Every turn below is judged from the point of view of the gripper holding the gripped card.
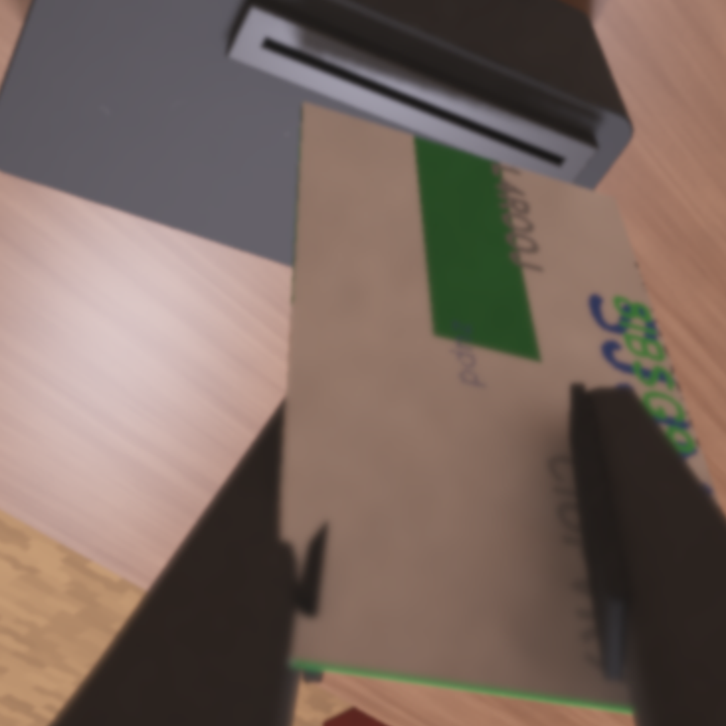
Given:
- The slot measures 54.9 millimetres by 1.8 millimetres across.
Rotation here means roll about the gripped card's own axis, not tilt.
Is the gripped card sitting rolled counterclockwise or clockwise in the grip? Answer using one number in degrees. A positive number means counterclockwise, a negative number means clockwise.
-24

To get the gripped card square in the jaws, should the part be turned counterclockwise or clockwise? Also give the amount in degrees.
24 degrees counterclockwise
